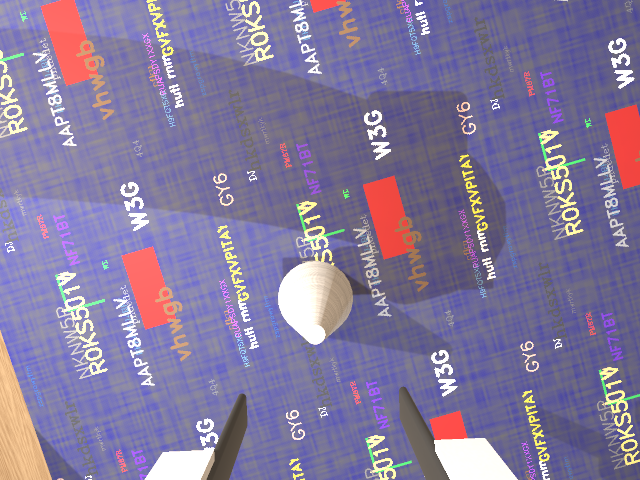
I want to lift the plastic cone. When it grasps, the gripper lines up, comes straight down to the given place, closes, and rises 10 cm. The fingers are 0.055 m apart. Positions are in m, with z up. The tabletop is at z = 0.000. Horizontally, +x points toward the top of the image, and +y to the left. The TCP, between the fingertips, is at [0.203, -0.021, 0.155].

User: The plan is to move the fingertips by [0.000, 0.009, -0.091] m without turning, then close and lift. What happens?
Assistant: It's held firmly, and lifts cleanly.

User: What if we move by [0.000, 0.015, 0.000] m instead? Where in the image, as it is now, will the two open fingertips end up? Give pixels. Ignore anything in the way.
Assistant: [205, 411] and [358, 404]
